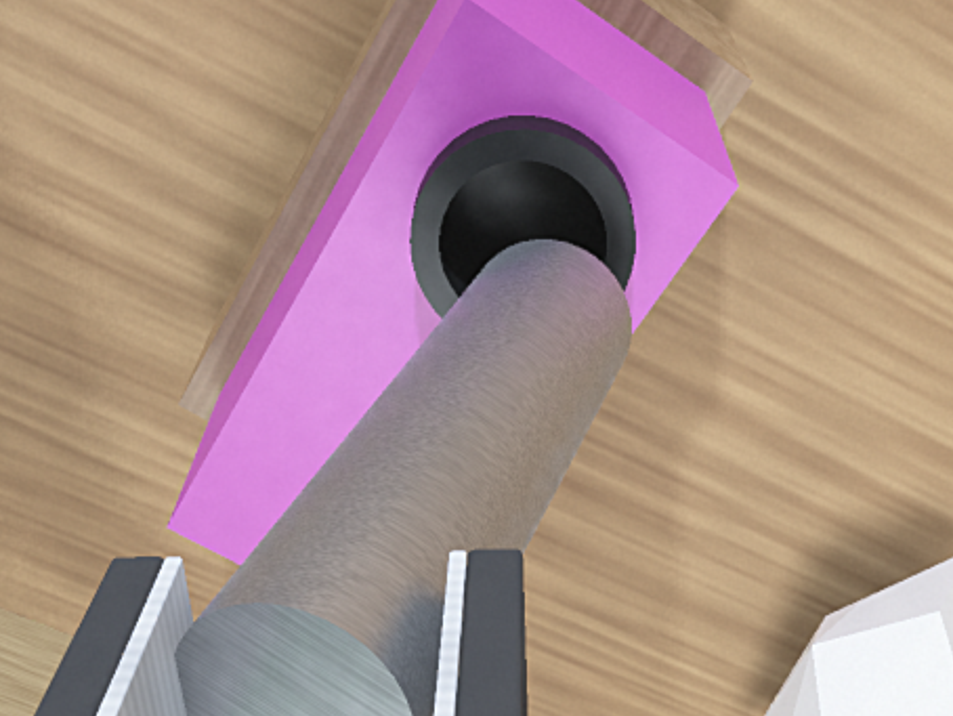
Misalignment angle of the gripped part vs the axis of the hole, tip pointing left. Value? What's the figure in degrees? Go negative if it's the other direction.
-14.9
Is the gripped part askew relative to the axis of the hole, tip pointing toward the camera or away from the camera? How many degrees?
away, 0.6°
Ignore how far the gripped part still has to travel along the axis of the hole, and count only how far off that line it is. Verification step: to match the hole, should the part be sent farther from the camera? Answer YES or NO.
NO
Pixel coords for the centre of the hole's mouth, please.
(523, 246)
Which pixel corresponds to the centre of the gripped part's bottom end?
(549, 322)
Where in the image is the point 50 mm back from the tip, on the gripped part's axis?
(419, 520)
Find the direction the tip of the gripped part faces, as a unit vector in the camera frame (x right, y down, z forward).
[0.25, -0.58, 0.77]
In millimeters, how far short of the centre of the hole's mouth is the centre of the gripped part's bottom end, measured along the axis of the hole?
10.1 mm
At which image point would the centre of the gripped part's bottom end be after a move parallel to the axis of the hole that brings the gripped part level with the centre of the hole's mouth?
(548, 291)
